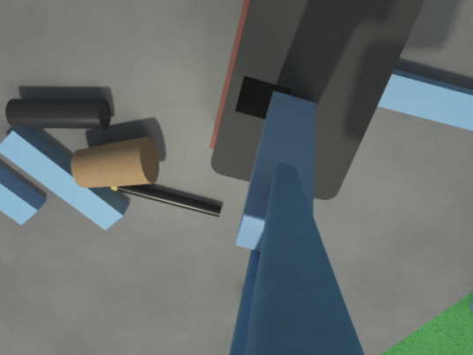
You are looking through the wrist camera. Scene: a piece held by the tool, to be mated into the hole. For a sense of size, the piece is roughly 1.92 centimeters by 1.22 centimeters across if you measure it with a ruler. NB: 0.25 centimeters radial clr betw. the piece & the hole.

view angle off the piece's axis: 26°
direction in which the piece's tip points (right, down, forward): [0.09, -0.55, 0.83]
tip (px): (290, 108)
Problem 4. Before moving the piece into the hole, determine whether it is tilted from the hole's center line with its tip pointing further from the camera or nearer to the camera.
nearer
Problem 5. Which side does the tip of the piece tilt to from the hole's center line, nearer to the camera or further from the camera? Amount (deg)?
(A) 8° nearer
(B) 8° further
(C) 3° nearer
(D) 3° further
C
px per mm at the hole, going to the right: 2.3
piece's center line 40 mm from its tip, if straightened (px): (293, 152)
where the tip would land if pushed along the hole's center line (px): (290, 107)
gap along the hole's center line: 1 mm
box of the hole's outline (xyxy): [234, 75, 298, 125]
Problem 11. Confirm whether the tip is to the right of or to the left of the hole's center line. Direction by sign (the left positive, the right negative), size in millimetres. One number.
-11
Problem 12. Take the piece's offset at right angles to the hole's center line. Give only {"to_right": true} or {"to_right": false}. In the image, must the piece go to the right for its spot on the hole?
{"to_right": false}
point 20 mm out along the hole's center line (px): (264, 120)
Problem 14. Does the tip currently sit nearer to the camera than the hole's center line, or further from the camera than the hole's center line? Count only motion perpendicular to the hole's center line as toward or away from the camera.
further
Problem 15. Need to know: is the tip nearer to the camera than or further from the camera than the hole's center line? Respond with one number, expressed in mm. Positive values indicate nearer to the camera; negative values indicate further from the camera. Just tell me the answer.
-3
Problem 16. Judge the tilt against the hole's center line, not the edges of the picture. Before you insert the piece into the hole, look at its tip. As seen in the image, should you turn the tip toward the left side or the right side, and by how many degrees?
The left side, 5 degrees
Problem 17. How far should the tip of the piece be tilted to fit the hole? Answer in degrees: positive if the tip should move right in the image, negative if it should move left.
-5°
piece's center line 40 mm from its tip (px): (284, 157)
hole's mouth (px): (266, 101)
